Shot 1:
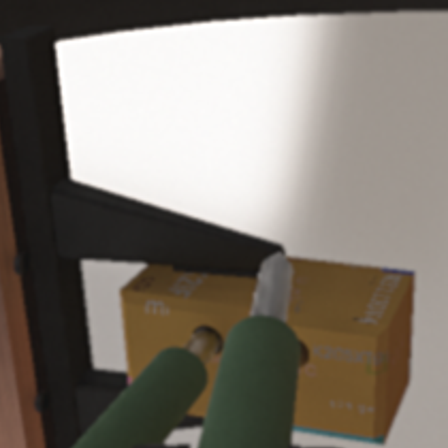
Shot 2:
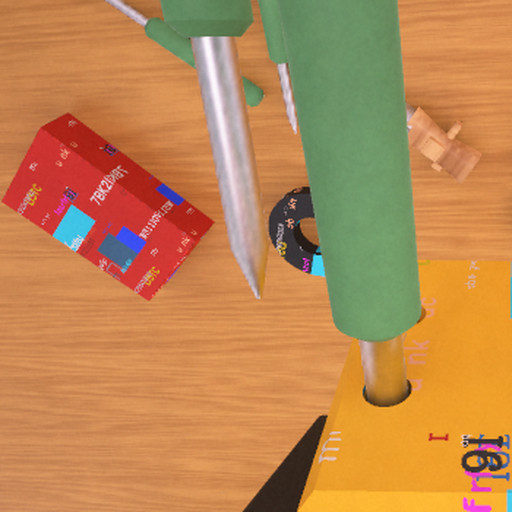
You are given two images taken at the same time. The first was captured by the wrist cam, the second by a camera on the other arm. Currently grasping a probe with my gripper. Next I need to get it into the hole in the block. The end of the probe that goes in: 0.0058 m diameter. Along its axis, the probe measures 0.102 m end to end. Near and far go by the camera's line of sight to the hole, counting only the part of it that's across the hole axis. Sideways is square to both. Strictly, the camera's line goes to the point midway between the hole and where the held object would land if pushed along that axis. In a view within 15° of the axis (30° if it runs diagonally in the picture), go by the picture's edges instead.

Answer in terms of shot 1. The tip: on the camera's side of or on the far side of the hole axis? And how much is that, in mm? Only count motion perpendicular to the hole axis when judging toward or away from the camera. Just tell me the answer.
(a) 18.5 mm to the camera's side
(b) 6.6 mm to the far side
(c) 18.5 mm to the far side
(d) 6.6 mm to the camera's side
a
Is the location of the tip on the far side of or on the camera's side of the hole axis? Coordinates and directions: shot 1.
camera's side
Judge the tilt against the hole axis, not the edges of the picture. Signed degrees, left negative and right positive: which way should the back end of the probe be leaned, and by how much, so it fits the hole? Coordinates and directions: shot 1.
-11°
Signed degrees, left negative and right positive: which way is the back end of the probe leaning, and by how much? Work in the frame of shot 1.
+11°
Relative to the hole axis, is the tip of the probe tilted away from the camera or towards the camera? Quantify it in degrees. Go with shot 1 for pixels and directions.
11° away
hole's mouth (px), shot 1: (293, 352)
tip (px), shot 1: (279, 254)
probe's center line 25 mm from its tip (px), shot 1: (270, 307)
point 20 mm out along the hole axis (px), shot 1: (259, 404)
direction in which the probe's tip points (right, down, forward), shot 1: [-0.01, -0.40, 0.92]
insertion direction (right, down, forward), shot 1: [0.25, -0.42, 0.87]
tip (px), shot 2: (259, 298)
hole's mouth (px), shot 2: (404, 313)
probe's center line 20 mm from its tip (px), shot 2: (237, 172)
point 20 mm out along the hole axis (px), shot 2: (394, 204)
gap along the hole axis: 3.5 mm
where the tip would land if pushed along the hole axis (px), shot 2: (263, 315)
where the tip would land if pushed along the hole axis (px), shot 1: (285, 247)
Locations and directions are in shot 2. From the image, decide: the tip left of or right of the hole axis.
left
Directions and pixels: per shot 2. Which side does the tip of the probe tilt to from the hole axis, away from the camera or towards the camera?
towards
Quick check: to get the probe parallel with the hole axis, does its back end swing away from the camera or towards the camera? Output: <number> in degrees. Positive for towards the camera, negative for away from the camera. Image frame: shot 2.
+15
